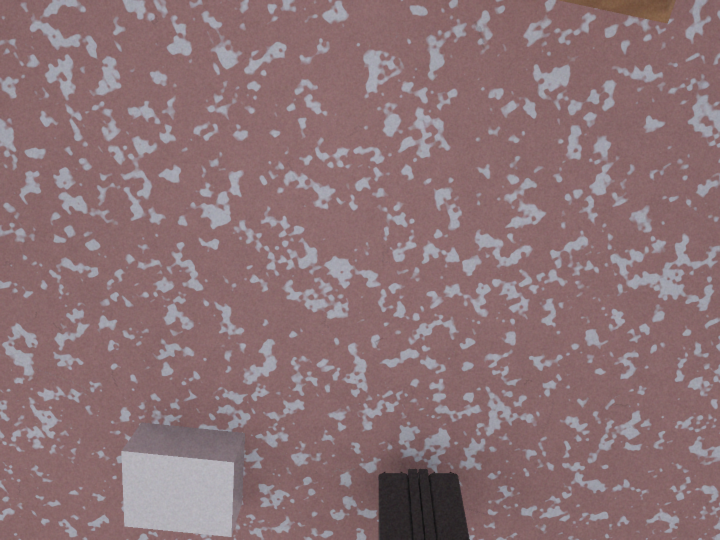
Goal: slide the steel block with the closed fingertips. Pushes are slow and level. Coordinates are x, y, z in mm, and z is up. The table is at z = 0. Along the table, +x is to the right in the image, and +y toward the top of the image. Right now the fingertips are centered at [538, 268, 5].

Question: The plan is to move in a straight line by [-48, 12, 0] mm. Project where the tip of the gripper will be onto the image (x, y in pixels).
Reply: [212, 457]

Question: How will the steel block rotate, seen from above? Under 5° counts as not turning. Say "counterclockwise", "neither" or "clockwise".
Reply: counterclockwise

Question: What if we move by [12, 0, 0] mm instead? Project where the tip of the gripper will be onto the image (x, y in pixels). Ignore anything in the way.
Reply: [465, 501]

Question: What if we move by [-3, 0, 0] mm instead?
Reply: [405, 501]
